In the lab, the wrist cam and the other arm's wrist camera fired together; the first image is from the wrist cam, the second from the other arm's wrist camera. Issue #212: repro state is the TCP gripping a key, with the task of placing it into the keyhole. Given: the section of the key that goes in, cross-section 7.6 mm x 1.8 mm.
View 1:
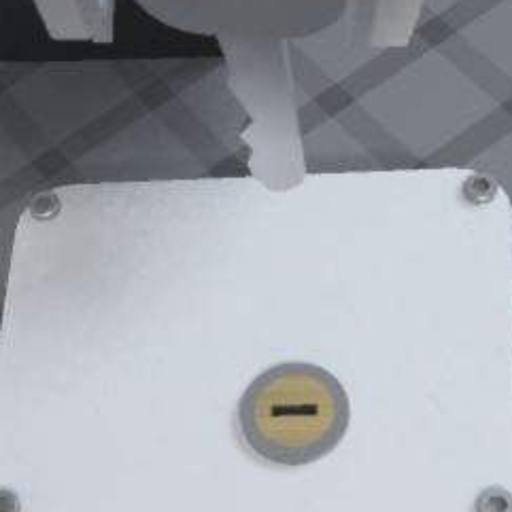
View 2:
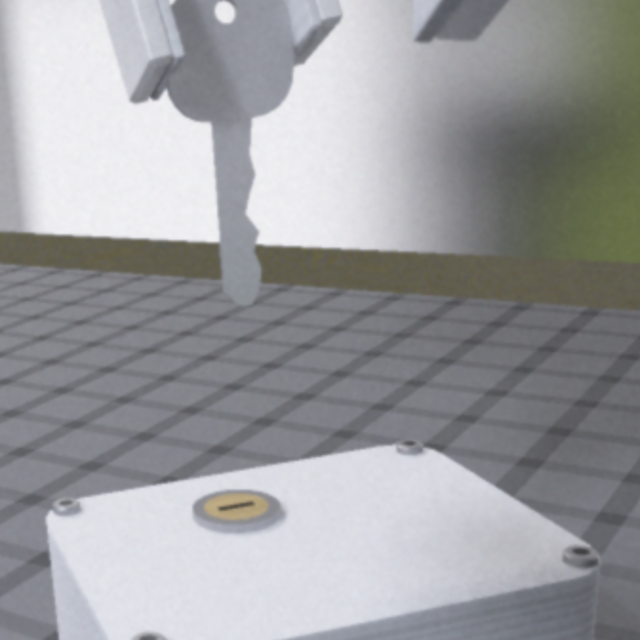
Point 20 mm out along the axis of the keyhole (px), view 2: (233, 417)
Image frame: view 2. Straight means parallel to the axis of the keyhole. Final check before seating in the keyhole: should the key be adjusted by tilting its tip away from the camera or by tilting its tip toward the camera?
It should be adjusted by tilting its tip 7° away from the camera.
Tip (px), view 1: (278, 185)
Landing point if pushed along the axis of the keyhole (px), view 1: (302, 349)
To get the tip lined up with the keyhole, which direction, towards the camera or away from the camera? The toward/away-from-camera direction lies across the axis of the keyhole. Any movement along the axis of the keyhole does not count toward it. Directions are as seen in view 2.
Away
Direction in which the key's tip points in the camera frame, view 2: [0.10, 0.96, 0.25]
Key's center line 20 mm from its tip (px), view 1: (261, 98)
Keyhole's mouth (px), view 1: (294, 410)
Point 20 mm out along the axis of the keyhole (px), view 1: (284, 354)
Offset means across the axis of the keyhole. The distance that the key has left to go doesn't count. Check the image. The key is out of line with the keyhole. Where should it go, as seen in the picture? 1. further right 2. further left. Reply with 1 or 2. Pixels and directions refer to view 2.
2
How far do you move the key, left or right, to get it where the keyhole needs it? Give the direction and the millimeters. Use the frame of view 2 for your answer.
3.1 mm left
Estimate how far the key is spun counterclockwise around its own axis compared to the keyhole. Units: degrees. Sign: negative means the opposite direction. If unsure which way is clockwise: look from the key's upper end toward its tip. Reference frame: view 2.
-8
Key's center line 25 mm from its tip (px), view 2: (235, 167)
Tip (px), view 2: (245, 304)
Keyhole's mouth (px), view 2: (236, 506)
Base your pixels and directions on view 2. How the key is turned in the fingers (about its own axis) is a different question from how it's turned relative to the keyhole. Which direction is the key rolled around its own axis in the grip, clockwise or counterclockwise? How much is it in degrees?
8° clockwise
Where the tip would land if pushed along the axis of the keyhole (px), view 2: (252, 528)
